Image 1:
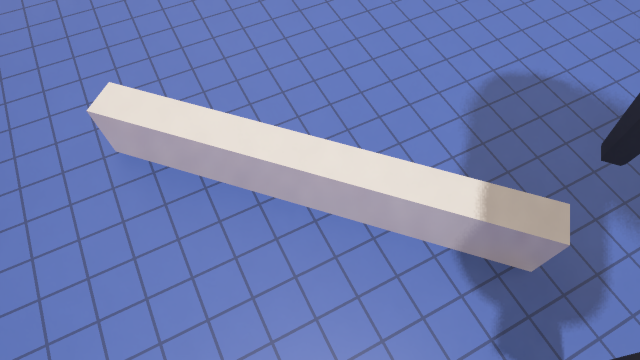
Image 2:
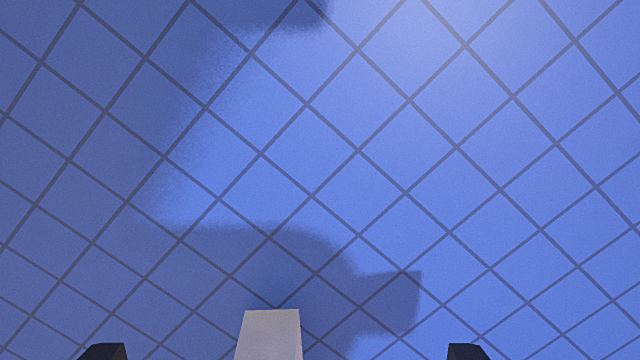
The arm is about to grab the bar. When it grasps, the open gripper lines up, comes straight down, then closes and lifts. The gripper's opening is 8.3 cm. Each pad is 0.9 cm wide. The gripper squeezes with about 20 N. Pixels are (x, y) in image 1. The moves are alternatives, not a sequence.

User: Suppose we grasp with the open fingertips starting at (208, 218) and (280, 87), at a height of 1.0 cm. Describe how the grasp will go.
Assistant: It's held firmly, and lifts cleanly.

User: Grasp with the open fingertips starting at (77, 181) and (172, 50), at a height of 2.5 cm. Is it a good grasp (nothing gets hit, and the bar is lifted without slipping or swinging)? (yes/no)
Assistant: yes

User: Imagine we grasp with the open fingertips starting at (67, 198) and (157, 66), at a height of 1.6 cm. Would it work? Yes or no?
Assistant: Yes

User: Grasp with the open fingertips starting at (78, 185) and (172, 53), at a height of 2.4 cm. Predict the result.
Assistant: It's held firmly, and lifts cleanly.

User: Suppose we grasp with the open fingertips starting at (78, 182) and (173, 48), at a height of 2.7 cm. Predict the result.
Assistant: It's held firmly, and lifts cleanly.

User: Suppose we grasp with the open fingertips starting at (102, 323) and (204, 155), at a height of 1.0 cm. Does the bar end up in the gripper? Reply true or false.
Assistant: false

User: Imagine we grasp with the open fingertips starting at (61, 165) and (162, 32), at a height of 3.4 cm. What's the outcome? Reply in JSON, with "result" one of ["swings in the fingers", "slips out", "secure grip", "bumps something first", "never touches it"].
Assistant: {"result": "never touches it"}

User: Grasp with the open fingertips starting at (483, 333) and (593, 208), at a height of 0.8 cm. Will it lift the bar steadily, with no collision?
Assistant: No

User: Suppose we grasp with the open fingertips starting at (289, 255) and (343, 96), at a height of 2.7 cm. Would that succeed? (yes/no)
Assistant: yes
